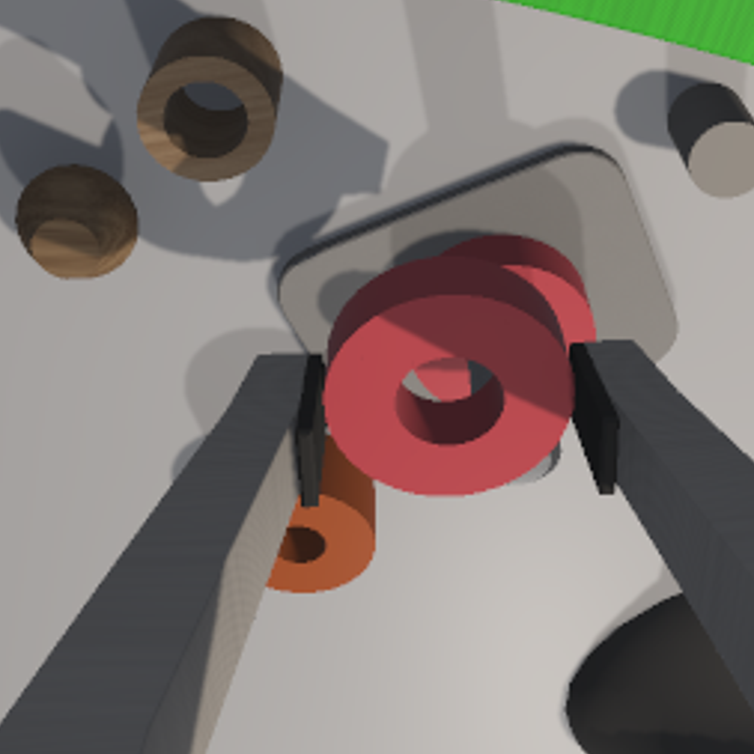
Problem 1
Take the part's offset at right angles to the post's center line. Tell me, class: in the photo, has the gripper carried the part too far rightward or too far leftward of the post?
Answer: It has carried it too far leftward.

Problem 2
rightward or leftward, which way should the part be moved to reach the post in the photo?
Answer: rightward

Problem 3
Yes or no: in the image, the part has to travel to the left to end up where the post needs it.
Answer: No

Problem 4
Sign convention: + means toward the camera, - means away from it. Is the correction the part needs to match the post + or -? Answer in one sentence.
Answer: The correction is -.

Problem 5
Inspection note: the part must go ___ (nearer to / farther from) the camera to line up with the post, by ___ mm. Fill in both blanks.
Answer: Farther from, 25.9 mm

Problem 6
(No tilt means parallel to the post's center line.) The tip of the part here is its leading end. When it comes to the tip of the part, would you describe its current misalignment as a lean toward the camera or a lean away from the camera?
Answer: Away
